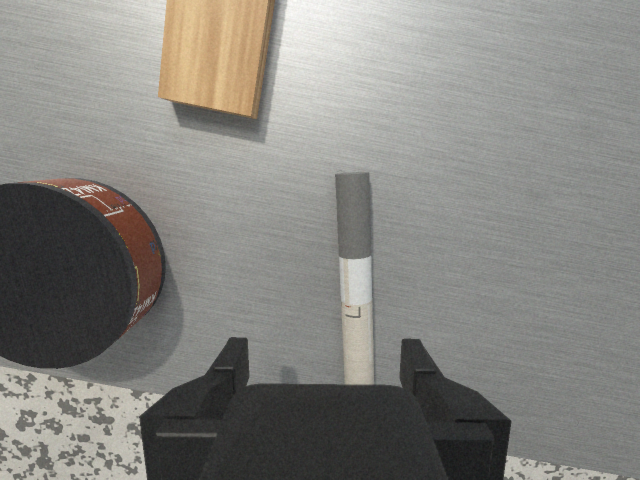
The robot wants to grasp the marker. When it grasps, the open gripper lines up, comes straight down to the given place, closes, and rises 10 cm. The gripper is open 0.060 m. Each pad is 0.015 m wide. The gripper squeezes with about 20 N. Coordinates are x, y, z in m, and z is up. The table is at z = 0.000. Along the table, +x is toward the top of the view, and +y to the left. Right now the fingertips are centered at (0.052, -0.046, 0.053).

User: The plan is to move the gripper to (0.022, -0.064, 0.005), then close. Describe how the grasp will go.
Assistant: It's held firmly, and lifts cleanly.

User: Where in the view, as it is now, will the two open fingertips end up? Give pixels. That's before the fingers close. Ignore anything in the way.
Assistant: (303, 360) and (413, 361)

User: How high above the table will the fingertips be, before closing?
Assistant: 0.005 m

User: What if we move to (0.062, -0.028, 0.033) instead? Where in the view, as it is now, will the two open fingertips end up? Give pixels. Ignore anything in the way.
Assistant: (216, 312) and (351, 313)

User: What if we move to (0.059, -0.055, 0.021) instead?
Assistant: (281, 309) and (406, 310)

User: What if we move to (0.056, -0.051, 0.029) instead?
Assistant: (269, 323) and (400, 324)

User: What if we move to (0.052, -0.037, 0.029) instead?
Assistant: (240, 328) and (369, 329)

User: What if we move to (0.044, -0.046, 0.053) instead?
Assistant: (249, 377) and (399, 379)

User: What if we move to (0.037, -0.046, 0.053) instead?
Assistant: (250, 391) and (398, 393)
